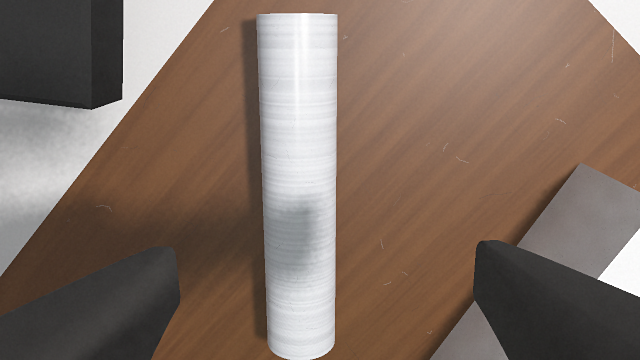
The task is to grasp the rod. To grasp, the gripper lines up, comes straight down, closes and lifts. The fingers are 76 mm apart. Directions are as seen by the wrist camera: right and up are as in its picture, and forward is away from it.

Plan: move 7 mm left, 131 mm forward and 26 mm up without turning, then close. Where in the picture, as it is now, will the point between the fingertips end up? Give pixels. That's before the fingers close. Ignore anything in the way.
(308, 175)

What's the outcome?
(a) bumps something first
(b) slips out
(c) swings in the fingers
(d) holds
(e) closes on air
d
